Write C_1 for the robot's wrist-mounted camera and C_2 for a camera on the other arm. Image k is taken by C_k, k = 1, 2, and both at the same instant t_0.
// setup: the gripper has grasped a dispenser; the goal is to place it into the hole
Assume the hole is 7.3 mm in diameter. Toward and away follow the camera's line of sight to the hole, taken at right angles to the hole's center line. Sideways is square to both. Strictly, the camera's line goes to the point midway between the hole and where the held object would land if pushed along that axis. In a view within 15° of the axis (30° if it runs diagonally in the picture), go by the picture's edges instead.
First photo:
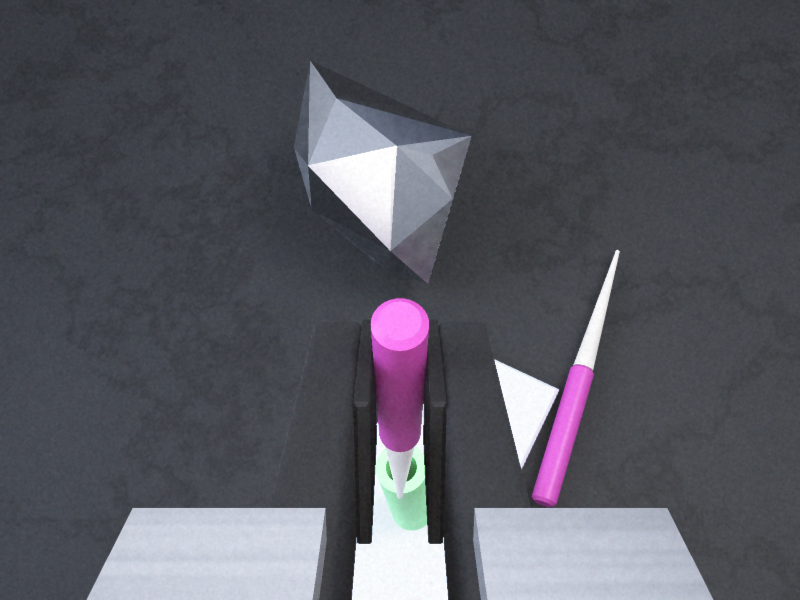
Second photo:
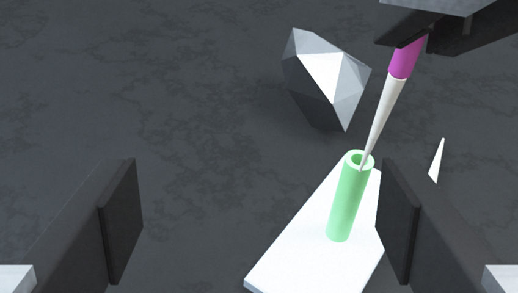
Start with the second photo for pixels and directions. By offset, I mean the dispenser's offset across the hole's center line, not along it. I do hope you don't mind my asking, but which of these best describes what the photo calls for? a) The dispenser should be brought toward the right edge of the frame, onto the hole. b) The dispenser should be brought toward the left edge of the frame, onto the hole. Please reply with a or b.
b

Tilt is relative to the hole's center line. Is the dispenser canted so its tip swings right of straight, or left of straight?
Left

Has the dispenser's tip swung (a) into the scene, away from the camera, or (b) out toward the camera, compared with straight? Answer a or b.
b

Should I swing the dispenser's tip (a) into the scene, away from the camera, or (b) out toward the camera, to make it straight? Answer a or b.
a

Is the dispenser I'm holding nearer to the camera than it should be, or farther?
It's nearer than it should be.

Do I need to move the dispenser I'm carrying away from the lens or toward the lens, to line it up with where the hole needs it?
I need to move it away from the lens.

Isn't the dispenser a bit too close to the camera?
Yes
